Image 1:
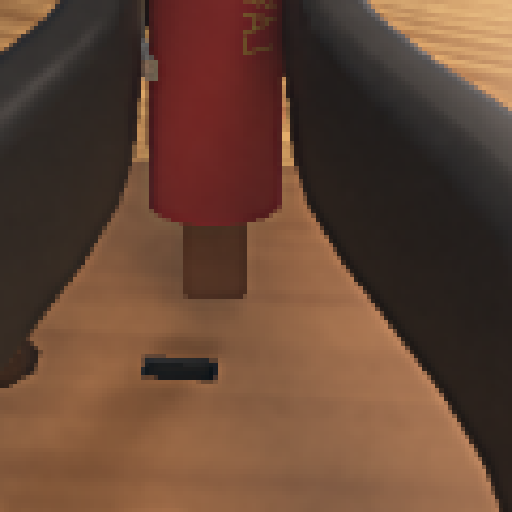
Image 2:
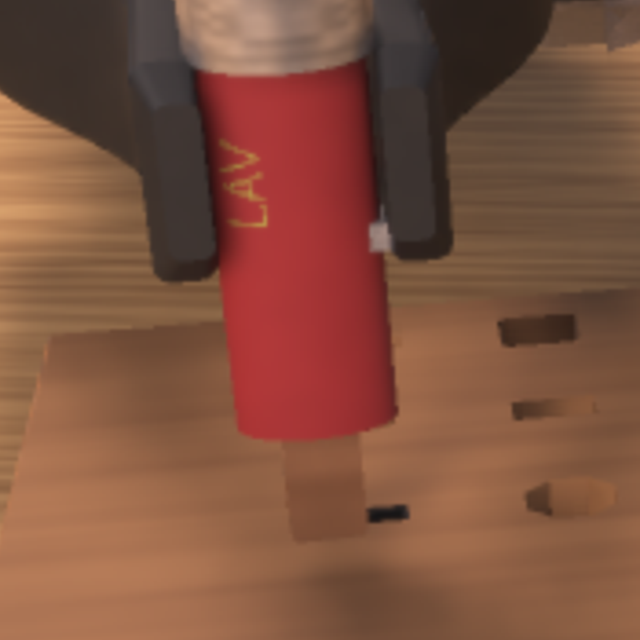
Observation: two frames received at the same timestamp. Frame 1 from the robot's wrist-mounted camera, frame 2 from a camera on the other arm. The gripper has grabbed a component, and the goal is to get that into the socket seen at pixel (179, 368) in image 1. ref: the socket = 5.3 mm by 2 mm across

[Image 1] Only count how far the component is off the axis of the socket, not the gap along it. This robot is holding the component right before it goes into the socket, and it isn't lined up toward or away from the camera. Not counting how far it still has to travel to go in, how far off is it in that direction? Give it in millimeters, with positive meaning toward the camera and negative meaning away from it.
-7 mm

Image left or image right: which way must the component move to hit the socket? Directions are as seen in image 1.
Image left

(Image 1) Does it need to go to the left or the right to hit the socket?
left

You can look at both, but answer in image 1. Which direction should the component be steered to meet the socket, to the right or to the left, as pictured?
It should be steered to the left.
